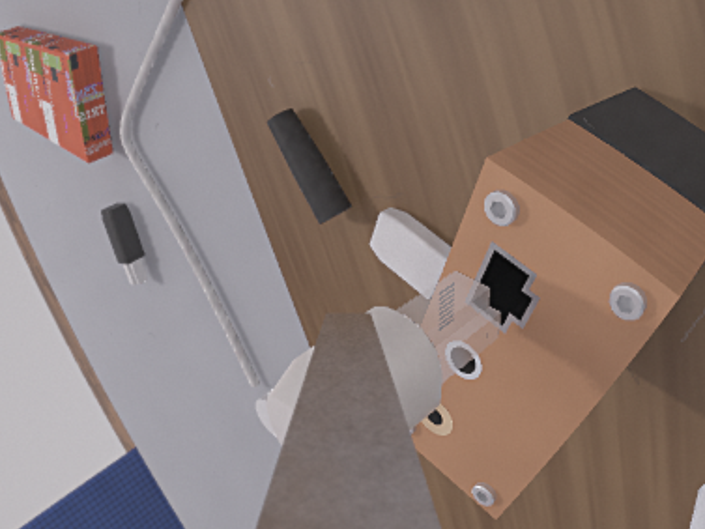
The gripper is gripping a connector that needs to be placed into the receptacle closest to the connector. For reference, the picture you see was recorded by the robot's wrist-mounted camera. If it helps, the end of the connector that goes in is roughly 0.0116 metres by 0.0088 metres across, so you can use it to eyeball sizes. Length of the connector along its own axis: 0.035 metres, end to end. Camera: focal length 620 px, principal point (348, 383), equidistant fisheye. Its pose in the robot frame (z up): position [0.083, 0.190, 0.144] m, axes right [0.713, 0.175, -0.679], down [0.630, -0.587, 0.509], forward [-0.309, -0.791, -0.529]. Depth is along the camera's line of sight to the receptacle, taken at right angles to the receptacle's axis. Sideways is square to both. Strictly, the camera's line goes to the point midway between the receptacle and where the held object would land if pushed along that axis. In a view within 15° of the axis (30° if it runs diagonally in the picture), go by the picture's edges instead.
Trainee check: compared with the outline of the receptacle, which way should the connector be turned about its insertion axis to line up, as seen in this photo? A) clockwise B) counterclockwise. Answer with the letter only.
A

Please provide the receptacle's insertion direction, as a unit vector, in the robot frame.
[0.00, 0.00, -1.00]

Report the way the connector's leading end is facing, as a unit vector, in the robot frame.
[0.06, 0.09, -0.99]

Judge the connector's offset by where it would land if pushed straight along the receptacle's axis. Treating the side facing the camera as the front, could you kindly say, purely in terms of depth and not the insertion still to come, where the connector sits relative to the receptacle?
Behind it

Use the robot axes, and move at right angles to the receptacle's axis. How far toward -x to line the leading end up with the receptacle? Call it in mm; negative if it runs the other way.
-0.3

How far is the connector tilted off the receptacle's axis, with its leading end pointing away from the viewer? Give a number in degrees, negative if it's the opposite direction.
-6.3

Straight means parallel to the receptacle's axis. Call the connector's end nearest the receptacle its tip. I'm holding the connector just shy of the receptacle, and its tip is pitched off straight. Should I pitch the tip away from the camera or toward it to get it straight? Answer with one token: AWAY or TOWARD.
AWAY
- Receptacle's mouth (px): (499, 288)
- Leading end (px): (472, 309)
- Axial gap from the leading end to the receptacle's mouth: 7.1 mm
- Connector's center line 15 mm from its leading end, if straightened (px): (412, 356)
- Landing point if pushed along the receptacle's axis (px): (496, 290)
